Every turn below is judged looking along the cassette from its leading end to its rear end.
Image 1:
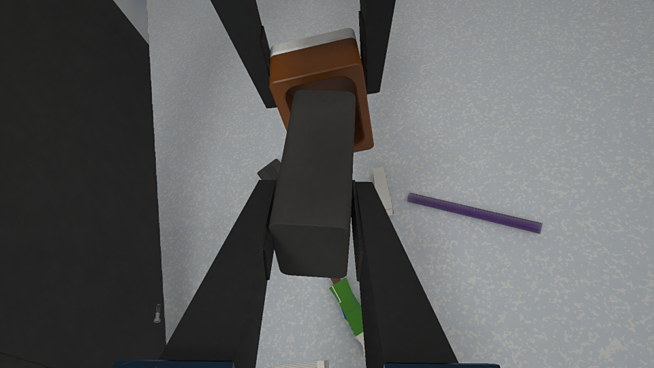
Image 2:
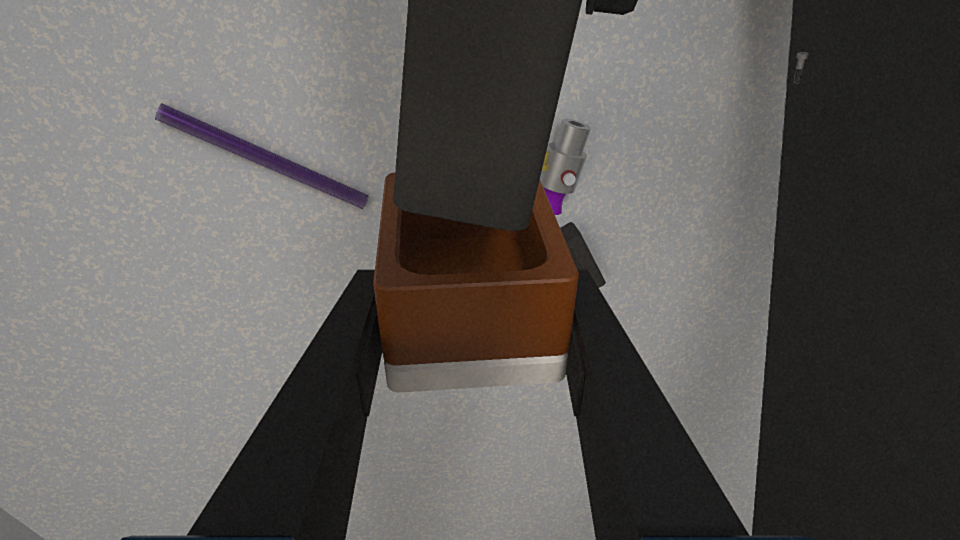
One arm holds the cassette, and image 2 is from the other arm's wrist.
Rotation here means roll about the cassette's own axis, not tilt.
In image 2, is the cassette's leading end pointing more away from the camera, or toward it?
Away
